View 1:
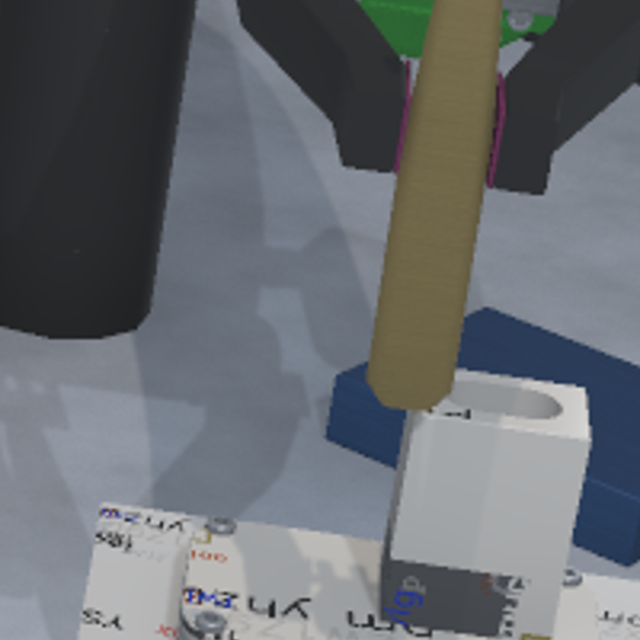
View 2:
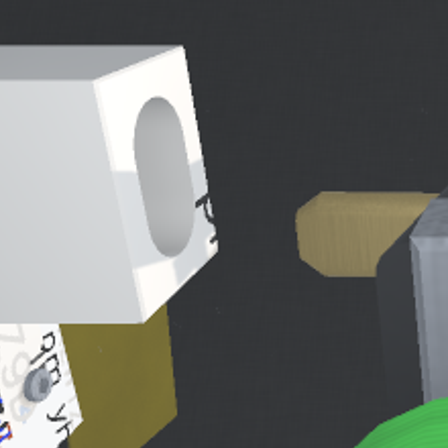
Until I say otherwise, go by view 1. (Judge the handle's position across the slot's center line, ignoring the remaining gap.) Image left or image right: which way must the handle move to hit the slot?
Image right
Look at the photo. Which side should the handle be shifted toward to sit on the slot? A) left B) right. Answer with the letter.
B
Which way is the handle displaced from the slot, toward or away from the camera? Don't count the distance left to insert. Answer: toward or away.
toward
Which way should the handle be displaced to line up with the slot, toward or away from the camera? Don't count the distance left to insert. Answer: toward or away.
away
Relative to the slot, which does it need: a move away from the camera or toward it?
away
